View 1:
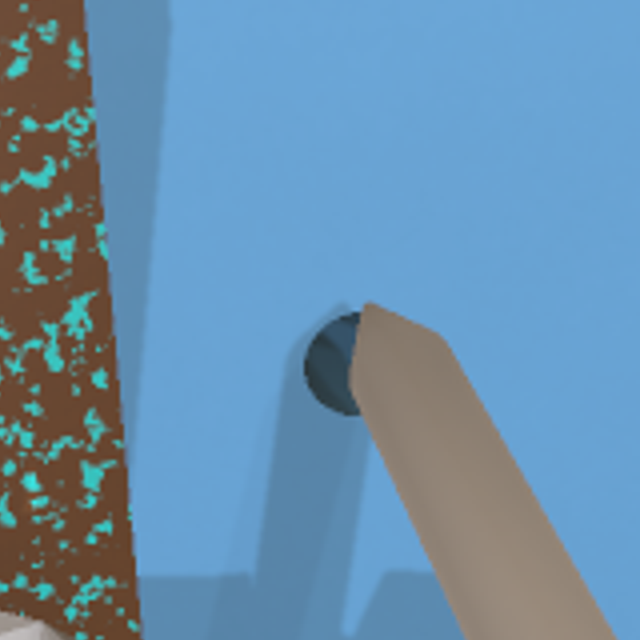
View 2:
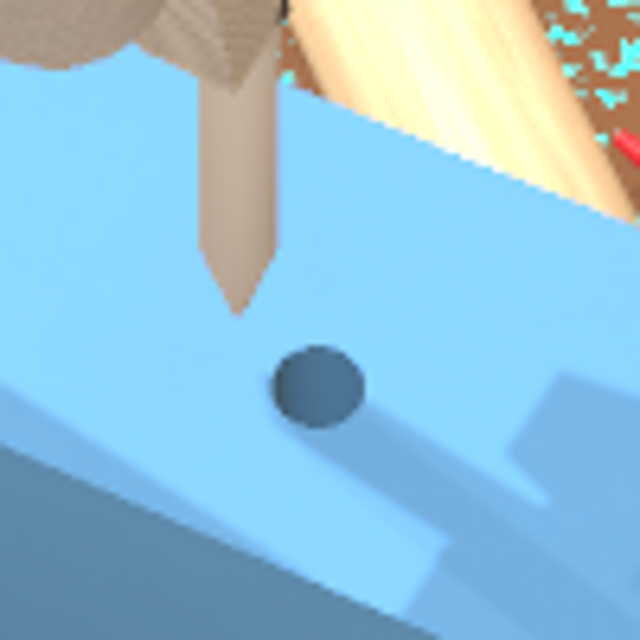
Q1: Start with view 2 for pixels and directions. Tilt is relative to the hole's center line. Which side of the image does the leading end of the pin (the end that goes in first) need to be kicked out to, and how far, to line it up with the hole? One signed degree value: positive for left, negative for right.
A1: -2°
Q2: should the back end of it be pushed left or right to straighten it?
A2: left
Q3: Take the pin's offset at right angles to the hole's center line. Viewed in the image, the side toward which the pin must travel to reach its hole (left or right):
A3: Right
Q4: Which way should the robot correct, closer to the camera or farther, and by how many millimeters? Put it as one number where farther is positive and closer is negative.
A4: -3 mm
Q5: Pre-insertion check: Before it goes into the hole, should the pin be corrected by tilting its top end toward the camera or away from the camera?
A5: Its top end should be tilted 5° toward the camera.
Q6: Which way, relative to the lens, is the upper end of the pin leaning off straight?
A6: Away from the lens
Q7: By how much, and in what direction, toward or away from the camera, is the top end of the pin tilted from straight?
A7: 5° away from the camera
